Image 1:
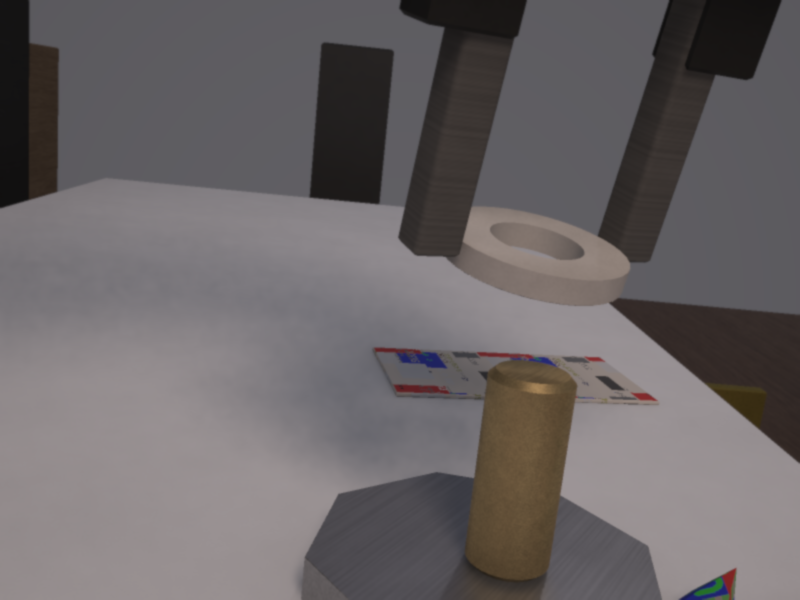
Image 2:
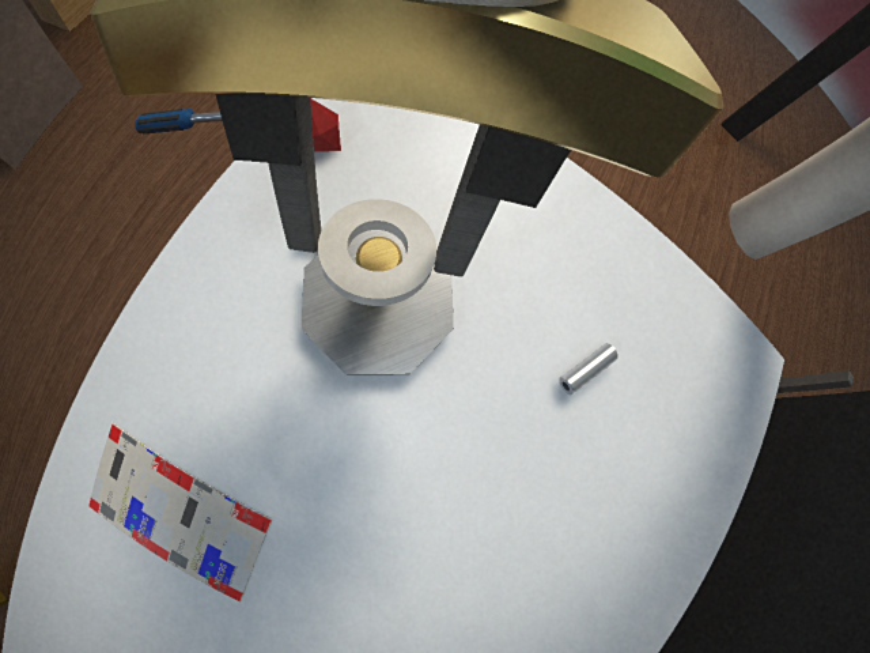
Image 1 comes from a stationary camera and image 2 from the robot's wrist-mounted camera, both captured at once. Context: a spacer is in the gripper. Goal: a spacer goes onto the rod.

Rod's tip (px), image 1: (533, 371)
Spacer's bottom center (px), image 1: (529, 264)
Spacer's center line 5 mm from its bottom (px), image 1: (534, 247)
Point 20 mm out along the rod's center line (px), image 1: (543, 300)
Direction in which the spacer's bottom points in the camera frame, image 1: [-0.21, 0.90, 0.39]
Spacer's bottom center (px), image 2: (376, 253)
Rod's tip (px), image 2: (379, 256)
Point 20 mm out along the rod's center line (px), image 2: (380, 242)
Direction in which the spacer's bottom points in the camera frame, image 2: [-0.17, 0.37, 0.92]
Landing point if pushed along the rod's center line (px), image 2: (375, 272)
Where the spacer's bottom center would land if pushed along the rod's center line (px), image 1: (516, 361)

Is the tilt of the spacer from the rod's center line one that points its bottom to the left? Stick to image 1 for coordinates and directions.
Yes

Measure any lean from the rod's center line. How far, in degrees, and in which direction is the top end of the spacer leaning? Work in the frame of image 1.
8° to the right

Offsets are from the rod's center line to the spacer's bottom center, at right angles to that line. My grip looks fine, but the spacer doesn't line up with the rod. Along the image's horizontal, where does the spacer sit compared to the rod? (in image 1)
To the left of it.

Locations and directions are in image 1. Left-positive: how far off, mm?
5.0 mm

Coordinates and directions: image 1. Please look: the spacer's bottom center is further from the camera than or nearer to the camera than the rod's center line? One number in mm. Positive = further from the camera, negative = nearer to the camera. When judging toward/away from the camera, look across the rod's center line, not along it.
7.3

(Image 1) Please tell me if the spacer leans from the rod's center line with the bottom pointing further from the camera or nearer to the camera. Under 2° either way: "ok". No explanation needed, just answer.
Further

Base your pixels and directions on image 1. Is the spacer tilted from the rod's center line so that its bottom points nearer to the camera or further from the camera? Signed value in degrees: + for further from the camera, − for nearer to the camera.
9
